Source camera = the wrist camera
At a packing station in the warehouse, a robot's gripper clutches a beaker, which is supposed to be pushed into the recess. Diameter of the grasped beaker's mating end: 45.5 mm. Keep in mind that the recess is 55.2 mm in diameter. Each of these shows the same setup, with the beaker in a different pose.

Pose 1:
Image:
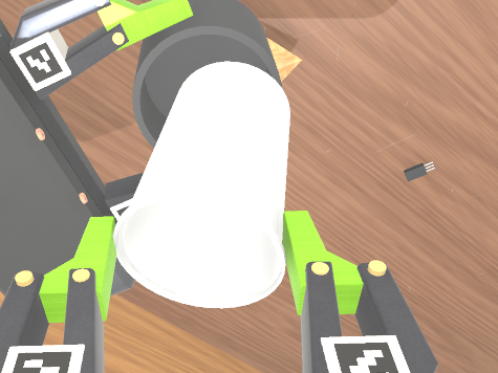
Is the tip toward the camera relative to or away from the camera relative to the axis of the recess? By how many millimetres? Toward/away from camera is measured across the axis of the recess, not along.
Away, 1.6 mm

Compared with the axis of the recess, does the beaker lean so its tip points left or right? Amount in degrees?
Right, 13°

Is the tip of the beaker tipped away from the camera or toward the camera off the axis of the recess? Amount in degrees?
Toward, 9°

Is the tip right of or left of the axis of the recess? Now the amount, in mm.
Right, 9.3 mm

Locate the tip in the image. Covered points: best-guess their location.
[232, 114]

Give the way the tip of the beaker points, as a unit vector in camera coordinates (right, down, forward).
[0.18, -0.77, 0.61]

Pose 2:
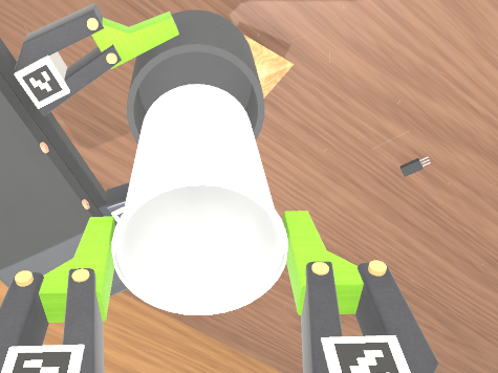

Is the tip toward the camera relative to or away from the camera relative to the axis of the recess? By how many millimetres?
0.0 mm

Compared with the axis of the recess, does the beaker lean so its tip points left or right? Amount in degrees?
0°

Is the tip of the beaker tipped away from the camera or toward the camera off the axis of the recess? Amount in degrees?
0°

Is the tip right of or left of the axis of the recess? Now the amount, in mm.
0.0 mm

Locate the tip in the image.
[196, 137]

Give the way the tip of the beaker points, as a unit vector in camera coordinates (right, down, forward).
[-0.02, -0.66, 0.75]

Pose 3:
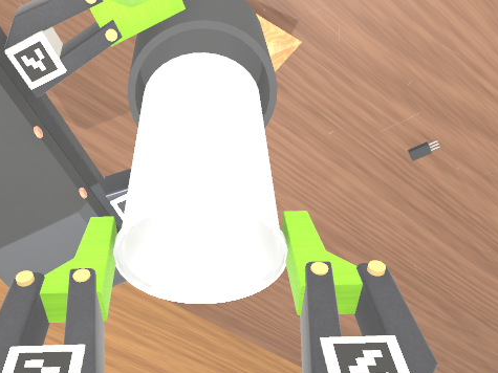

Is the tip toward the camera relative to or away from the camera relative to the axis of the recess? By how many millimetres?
Toward, 2.5 mm

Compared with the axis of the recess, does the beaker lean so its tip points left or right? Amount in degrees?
Right, 2°

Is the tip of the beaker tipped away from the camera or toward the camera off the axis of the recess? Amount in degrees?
Toward, 11°

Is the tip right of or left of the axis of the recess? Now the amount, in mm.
Left, 0.5 mm

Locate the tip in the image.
[201, 104]

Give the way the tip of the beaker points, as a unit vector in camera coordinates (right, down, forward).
[0.01, -0.82, 0.58]

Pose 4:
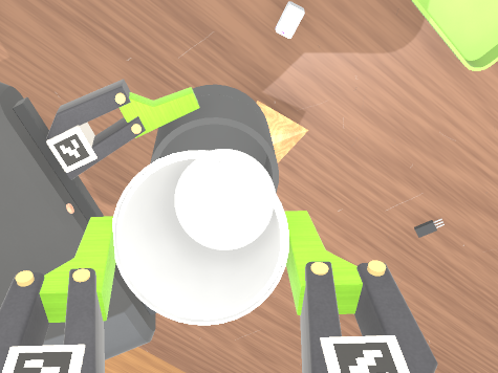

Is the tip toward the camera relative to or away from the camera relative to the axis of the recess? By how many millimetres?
Toward, 0.2 mm

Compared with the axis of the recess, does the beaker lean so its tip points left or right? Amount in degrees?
Right, 7°

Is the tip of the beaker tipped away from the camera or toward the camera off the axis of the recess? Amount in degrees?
Away, 20°

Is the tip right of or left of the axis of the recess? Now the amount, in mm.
Right, 4.3 mm

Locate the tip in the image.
[223, 201]

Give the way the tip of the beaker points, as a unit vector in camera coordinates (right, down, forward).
[0.15, -0.26, 0.96]

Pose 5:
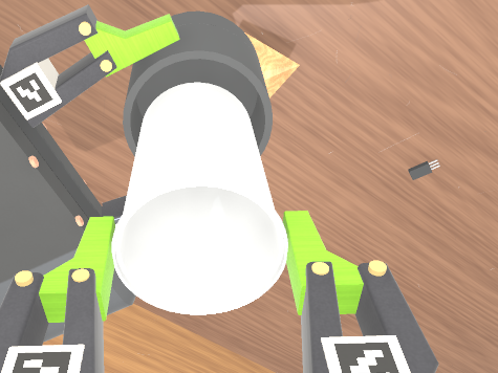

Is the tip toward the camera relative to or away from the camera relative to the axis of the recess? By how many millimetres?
Away, 3.5 mm

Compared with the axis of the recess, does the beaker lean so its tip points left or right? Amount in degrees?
0°

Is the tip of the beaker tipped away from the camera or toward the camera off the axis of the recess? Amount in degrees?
0°

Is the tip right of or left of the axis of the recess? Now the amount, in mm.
Left, 0.7 mm

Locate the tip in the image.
[196, 135]

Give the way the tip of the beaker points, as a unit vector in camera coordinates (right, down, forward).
[-0.02, -0.67, 0.75]

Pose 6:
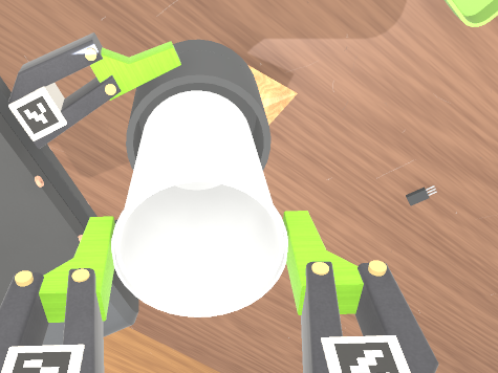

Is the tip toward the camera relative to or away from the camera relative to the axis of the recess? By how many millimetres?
Toward, 2.6 mm

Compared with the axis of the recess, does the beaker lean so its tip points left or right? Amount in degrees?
0°

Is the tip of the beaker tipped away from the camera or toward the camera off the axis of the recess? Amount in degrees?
0°

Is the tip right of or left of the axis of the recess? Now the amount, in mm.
Left, 0.7 mm

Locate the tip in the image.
[196, 144]

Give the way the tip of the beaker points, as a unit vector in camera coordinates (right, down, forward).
[-0.02, -0.62, 0.78]

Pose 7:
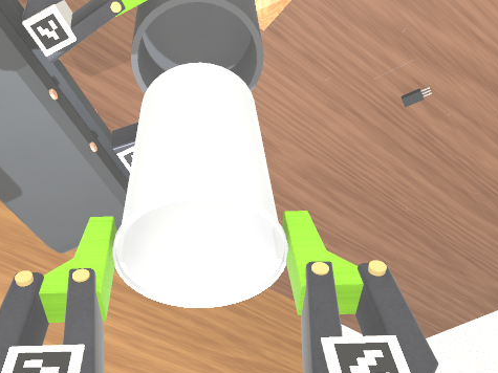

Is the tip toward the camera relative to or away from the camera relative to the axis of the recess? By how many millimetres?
Toward, 3.8 mm

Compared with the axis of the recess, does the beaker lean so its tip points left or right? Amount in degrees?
0°

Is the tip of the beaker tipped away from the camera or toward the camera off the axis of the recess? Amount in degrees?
0°

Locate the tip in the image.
[198, 115]

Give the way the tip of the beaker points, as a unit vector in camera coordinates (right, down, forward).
[-0.01, -0.77, 0.64]

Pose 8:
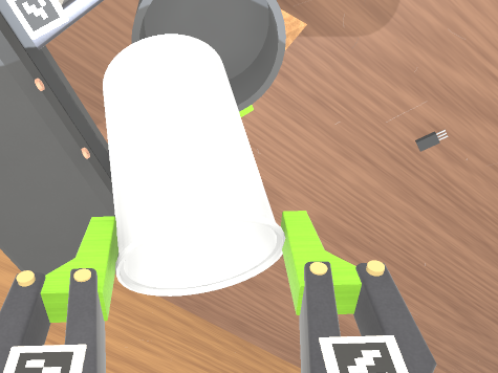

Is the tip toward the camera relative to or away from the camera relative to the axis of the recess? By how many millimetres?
Away, 6.0 mm

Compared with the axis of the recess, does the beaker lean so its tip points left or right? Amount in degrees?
Left, 10°

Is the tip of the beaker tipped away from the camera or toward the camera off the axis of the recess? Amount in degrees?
Toward, 24°

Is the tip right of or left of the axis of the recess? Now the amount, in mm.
Left, 17.0 mm

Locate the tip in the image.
[164, 84]

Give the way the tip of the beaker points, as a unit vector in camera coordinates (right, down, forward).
[-0.19, -0.89, 0.42]
